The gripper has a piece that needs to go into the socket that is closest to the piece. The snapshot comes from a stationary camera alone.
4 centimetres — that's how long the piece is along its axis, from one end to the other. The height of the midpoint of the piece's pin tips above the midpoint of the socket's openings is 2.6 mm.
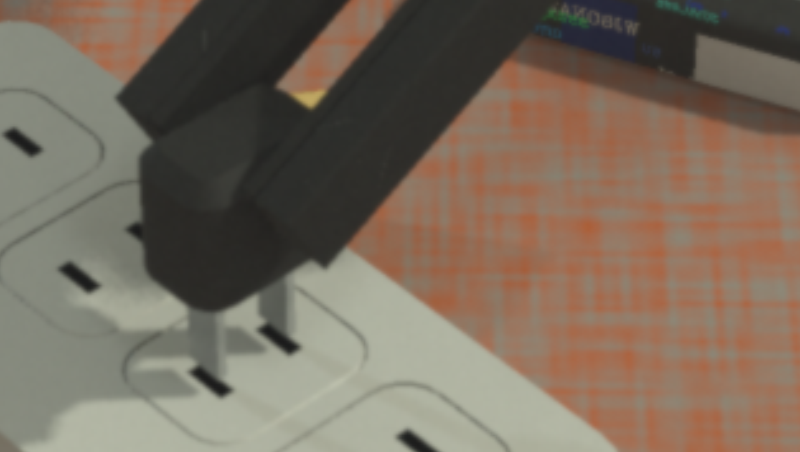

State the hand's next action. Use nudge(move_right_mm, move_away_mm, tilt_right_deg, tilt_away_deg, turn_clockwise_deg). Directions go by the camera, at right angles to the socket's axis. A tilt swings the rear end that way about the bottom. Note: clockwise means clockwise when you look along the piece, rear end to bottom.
nudge(0.2, 0.1, 0, 0, 0)
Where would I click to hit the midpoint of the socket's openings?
x=244, y=359
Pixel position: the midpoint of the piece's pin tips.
x=242, y=346
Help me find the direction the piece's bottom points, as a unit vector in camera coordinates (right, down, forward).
[0.05, 0.75, 0.66]
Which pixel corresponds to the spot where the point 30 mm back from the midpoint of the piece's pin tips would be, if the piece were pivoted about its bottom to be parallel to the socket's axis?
x=236, y=185
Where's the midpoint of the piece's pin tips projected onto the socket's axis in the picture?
x=244, y=346
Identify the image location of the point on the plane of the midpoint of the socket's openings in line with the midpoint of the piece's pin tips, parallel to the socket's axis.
x=243, y=360
